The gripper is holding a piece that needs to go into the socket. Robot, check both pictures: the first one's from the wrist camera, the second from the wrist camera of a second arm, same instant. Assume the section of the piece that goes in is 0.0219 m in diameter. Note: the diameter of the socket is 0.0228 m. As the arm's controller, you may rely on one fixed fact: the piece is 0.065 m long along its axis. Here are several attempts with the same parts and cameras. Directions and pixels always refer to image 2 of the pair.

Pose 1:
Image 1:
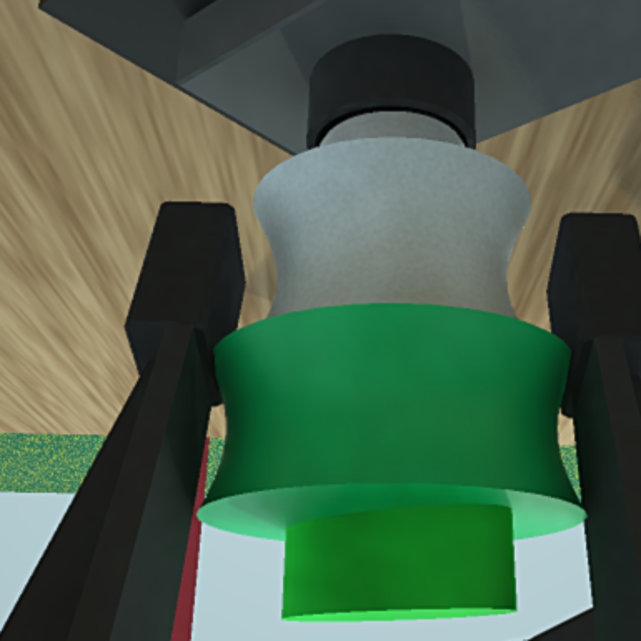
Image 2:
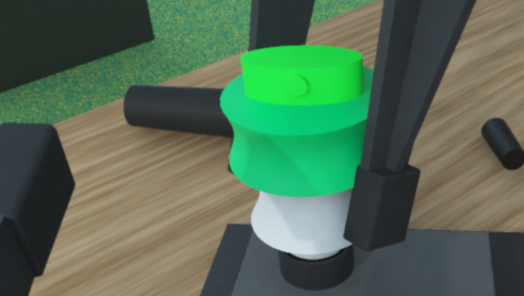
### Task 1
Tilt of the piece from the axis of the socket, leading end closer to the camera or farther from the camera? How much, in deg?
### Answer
0°
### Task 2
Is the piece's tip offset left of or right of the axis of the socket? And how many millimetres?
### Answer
Right, 0.1 mm
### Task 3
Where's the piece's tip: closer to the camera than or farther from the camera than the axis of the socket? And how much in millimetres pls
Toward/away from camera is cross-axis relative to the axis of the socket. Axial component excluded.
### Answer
Closer, 0.1 mm
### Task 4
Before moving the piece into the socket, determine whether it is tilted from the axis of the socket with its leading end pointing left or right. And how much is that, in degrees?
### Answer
0°
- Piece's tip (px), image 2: (315, 238)
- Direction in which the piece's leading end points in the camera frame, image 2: [0.06, 0.83, 0.56]

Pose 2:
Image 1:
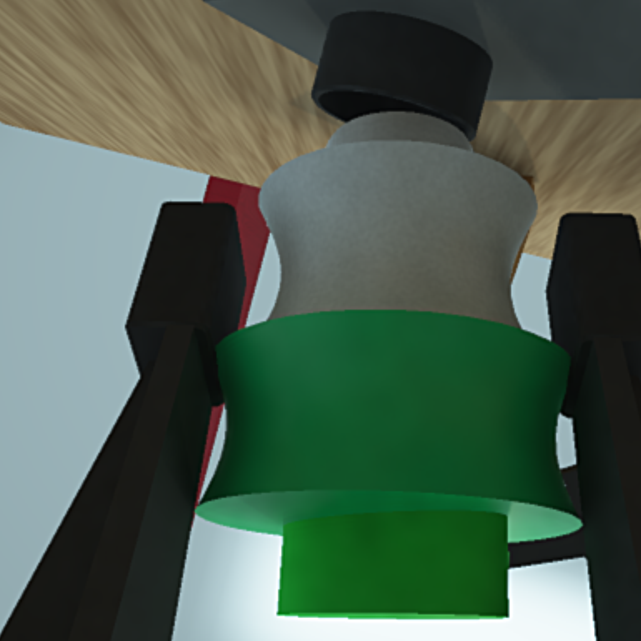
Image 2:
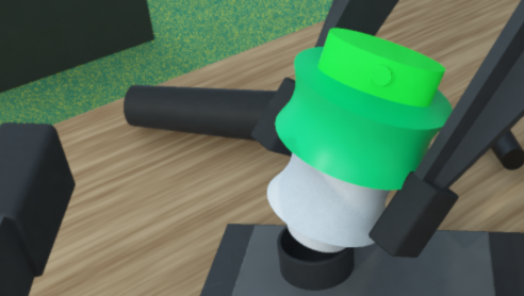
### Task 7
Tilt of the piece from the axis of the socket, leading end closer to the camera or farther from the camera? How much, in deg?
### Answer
Closer, 1°
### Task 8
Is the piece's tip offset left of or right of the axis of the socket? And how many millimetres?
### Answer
Right, 1.4 mm
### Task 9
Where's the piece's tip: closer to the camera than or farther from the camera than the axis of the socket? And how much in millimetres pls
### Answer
Closer, 1.6 mm
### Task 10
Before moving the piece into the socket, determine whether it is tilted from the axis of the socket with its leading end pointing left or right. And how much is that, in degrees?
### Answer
Left, 21°
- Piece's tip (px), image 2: (318, 231)
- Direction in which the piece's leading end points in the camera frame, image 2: [-0.29, 0.82, 0.50]

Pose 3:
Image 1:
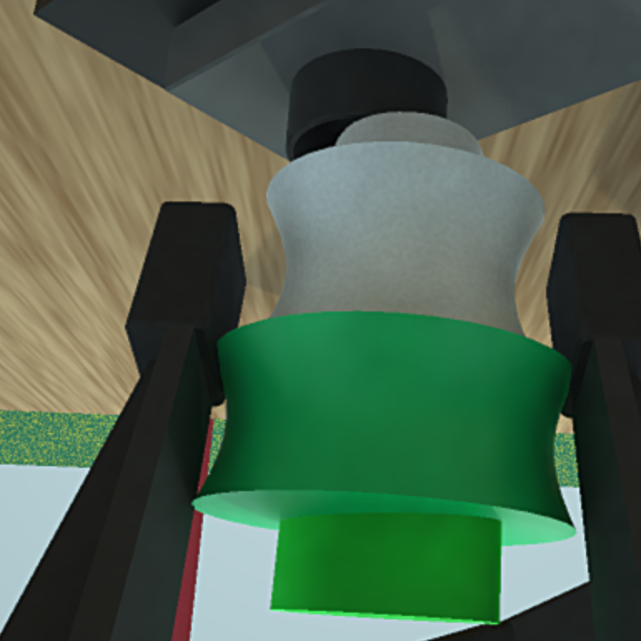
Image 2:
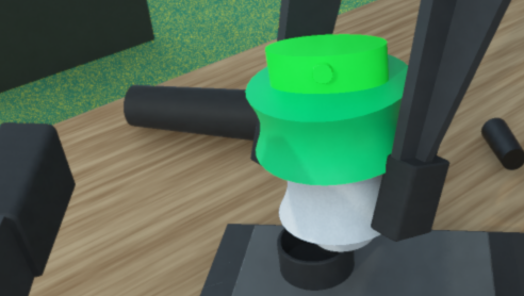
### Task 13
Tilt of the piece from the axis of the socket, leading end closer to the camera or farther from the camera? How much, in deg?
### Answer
Closer, 1°
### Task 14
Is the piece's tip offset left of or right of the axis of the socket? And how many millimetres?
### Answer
Right, 9.6 mm
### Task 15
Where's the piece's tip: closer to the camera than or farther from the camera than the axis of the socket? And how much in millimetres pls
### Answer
Closer, 0.4 mm
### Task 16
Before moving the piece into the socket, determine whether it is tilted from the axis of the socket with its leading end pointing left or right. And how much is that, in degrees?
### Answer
Right, 2°
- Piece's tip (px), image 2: (343, 231)
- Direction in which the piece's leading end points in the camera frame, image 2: [0.10, 0.84, 0.54]

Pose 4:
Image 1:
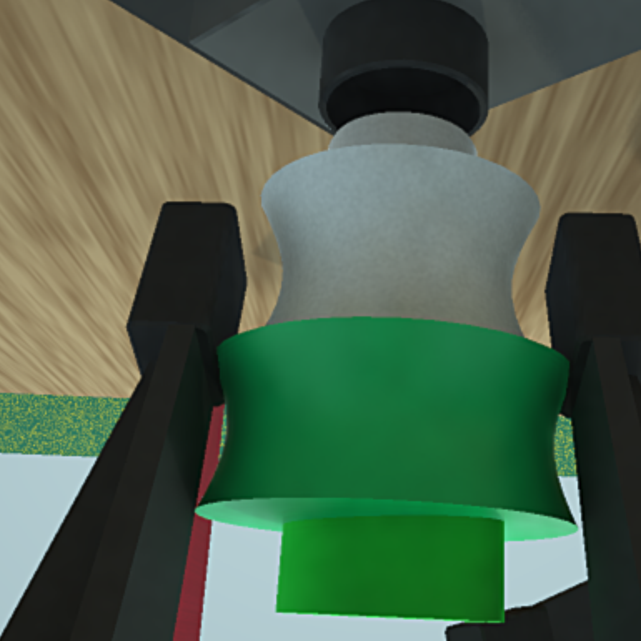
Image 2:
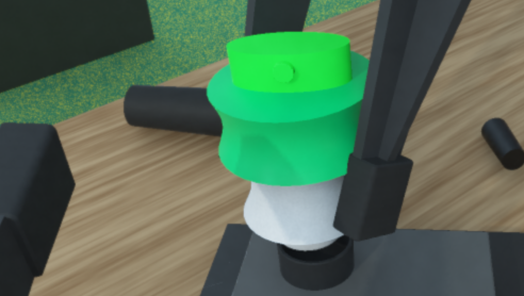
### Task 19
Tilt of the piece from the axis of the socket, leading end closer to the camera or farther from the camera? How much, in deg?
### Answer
0°
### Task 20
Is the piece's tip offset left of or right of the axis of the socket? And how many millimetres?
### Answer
Left, 1.4 mm
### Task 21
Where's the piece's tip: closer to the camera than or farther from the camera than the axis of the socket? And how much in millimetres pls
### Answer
Closer, 1.3 mm
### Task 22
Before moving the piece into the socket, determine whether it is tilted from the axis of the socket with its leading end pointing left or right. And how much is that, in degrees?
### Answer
Right, 1°
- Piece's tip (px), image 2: (309, 229)
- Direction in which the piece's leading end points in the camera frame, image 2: [0.09, 0.82, 0.56]
